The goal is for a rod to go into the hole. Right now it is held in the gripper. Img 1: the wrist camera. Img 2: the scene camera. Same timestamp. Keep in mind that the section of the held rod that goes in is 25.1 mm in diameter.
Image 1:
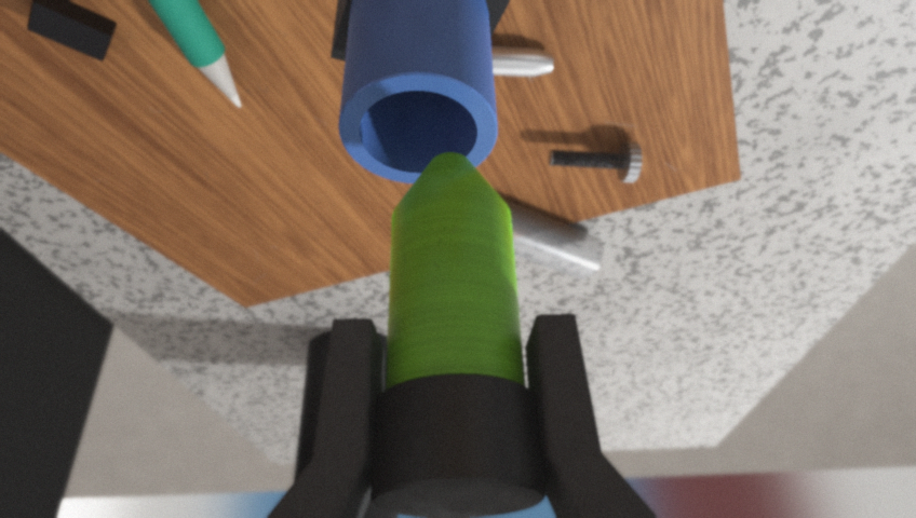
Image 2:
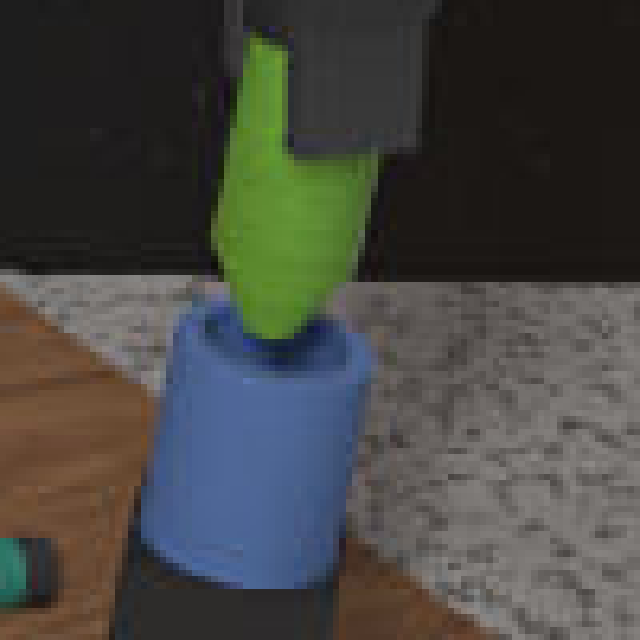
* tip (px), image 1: x=450, y=166
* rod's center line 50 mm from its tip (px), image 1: x=455, y=378
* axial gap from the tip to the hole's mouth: 5.7 mm
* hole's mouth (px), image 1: x=418, y=134
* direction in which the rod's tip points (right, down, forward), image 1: [-0.02, -0.84, 0.54]
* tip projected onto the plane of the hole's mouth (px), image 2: x=264, y=357
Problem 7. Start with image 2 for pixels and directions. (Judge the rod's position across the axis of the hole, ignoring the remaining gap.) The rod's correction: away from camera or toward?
Away from the camera.
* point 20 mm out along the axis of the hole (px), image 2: x=295, y=235
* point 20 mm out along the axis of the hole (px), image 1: x=417, y=206
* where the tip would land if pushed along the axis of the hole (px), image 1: x=449, y=147
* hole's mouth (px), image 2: x=275, y=340
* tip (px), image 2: x=270, y=327
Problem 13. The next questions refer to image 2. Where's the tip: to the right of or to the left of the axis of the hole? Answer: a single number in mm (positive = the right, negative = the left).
-1.4
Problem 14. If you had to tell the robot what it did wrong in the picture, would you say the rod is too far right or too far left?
I'd say it's too far left.
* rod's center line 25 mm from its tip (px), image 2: x=295, y=194
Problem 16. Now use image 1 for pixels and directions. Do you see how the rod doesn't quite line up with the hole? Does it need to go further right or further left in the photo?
It needs to go further left.
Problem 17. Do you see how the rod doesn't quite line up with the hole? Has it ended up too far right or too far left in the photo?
It's ended up too far right.
